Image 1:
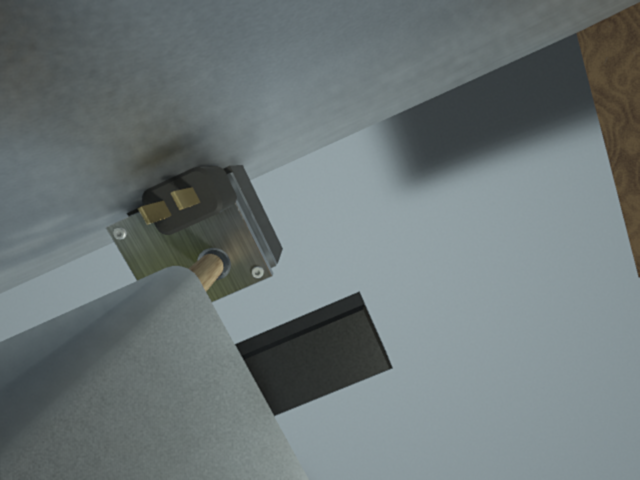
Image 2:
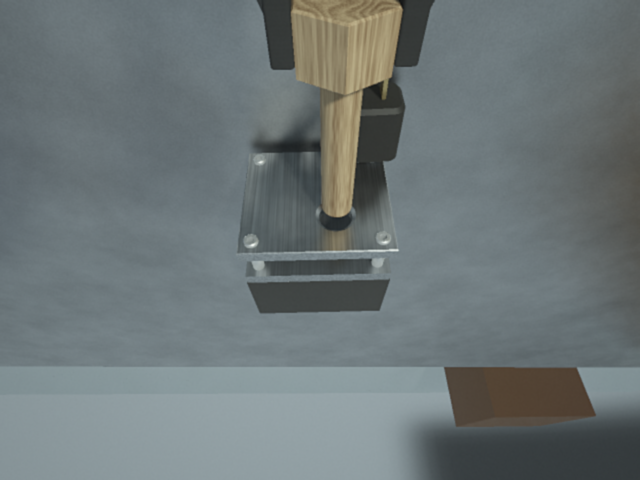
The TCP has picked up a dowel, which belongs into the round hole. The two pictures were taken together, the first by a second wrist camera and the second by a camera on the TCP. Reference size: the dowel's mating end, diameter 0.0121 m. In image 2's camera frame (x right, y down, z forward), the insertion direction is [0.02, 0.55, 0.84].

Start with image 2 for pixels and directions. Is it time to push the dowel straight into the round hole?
Yes. It's lined up and straight, so slide it straight in.
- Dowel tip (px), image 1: [210, 266]
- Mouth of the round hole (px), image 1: [214, 264]
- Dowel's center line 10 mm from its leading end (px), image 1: [204, 272]
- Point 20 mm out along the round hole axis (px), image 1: [201, 276]
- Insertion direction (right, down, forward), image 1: [-0.02, -0.21, 0.98]
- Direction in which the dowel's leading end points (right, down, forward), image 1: [-0.02, -0.22, 0.98]
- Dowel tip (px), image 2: [336, 205]
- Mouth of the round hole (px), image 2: [335, 214]
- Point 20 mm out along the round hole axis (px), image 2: [336, 182]
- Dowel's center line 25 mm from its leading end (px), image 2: [338, 159]
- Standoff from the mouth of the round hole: 5.7 mm
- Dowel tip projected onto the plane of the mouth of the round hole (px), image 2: [336, 213]
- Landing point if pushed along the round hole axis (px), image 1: [213, 262]
